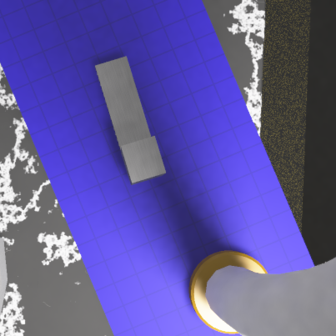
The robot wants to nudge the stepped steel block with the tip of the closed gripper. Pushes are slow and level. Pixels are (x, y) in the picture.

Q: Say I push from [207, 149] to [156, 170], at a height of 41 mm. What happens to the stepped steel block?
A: It slides, and turns clockwise by about 15° (seen from above).
